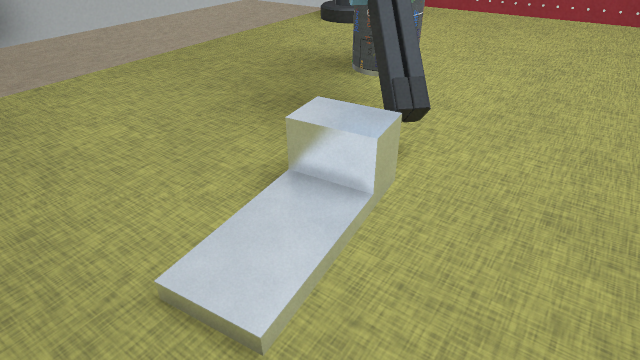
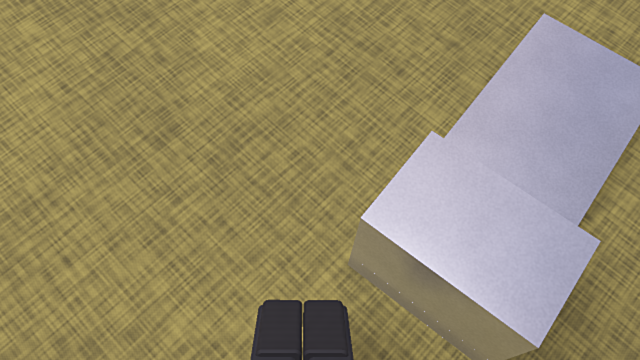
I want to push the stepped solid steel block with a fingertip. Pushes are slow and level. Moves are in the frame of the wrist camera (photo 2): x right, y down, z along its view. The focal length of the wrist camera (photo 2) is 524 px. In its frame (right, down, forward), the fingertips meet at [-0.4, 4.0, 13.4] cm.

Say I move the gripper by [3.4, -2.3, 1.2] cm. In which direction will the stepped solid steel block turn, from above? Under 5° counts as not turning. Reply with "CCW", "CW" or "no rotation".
no rotation
